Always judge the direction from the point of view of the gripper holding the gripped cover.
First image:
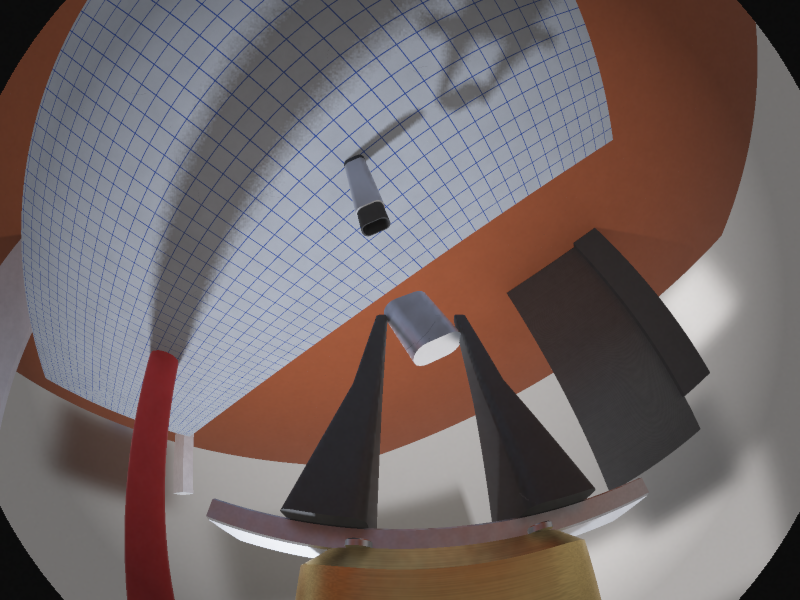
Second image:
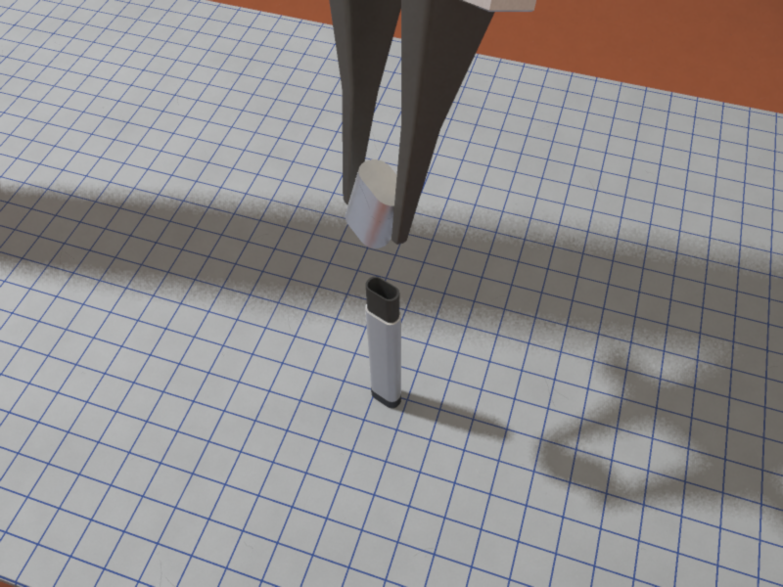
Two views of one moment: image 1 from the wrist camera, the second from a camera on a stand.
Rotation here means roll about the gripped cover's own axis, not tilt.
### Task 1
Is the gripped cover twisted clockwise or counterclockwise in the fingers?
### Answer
counterclockwise

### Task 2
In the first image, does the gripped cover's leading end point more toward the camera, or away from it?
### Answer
away
